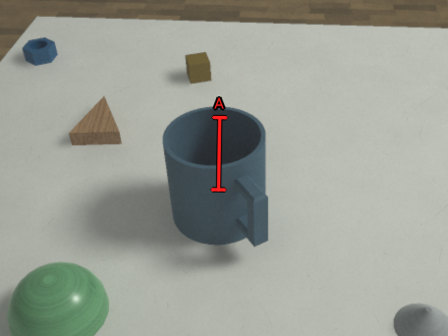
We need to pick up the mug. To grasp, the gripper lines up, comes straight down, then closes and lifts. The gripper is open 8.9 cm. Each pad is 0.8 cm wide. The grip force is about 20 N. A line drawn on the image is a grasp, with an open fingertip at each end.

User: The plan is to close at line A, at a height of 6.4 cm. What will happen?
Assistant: It's held firmly, and lifts cleanly.
